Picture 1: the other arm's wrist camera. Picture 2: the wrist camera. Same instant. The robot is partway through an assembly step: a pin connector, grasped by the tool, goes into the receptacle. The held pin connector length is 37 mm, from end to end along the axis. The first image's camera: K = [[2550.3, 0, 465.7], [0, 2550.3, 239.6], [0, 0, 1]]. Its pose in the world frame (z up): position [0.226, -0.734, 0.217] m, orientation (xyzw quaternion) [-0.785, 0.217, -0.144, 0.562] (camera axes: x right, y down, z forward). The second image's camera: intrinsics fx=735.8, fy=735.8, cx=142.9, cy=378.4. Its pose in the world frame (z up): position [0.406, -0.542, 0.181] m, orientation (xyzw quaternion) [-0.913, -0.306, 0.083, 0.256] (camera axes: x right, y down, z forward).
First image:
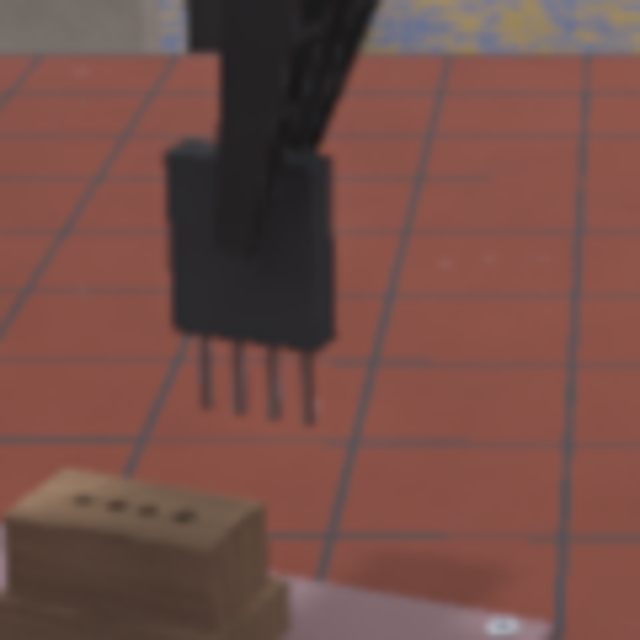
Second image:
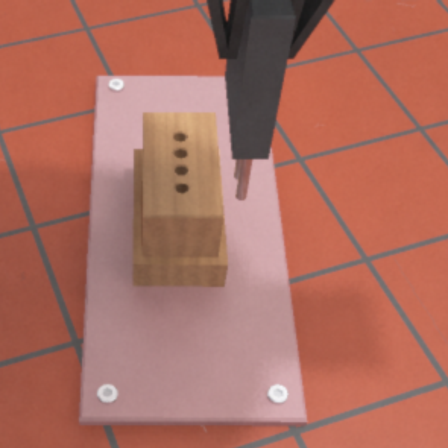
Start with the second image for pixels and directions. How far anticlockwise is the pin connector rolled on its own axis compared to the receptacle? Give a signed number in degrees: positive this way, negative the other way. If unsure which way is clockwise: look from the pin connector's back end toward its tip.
0
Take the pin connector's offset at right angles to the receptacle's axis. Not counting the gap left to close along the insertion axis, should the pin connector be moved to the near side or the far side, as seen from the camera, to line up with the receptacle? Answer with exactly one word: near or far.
far
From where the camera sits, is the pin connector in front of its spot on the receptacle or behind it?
in front
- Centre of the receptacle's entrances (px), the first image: (133, 507)
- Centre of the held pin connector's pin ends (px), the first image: (257, 415)
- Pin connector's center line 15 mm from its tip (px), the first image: (253, 310)
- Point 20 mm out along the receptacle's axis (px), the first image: (124, 368)
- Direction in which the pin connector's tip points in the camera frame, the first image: [0.01, 0.94, 0.34]
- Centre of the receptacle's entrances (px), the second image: (181, 161)
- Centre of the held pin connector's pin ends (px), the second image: (238, 166)
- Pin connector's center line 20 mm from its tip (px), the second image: (251, 73)
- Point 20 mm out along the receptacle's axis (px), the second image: (186, 78)
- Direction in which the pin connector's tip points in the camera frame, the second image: [0.00, 0.51, 0.86]
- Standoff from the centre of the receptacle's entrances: 11.6 mm
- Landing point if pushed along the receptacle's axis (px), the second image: (231, 211)
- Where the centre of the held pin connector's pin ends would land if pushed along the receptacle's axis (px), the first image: (261, 494)
